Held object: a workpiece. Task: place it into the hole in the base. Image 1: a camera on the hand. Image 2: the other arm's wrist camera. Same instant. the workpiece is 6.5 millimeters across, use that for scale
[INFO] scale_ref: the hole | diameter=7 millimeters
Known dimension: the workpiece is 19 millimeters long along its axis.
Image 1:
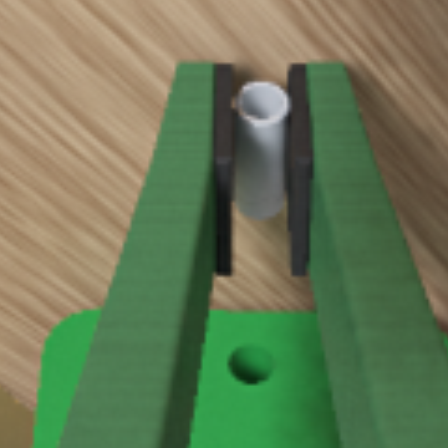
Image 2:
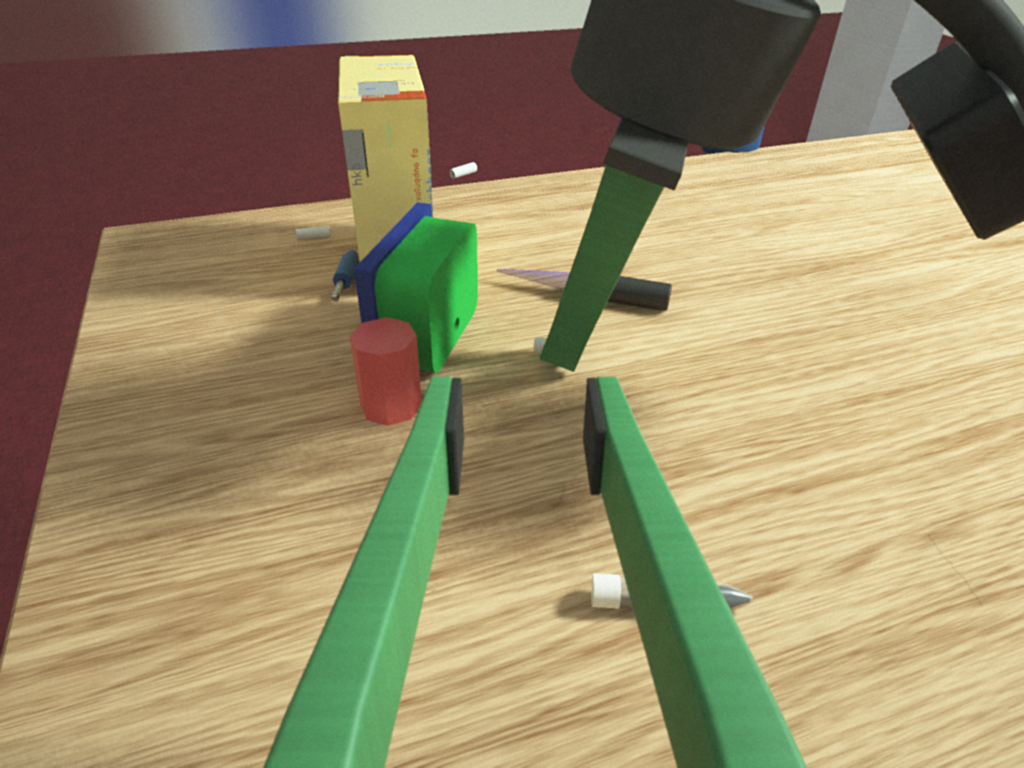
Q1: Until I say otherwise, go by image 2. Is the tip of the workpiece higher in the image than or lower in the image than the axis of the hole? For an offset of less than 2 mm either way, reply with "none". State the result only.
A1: Lower
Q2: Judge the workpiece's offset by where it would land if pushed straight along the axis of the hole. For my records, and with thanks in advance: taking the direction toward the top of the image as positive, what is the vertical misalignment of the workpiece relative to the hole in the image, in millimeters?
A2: -2 mm
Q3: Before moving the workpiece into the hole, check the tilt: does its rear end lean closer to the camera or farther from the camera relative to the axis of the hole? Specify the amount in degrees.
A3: Closer, 0.2°
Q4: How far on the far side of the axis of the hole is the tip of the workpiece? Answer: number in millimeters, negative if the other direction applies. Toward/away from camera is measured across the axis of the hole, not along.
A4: 2
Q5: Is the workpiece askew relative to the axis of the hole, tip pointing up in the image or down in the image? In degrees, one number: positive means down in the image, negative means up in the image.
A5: 2.4
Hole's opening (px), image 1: (251, 364)
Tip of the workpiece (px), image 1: (259, 198)
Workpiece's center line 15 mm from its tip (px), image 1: (261, 125)
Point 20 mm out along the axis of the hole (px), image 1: (255, 292)
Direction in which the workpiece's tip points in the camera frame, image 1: [0.00, 0.65, 0.76]
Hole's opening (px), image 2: (456, 324)
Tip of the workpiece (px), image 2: (534, 343)
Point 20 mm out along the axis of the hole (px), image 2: (498, 331)
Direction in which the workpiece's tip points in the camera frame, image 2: [-0.97, -0.14, 0.21]
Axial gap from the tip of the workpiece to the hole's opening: 38 mm
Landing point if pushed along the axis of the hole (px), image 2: (457, 330)
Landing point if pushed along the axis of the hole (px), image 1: (250, 346)
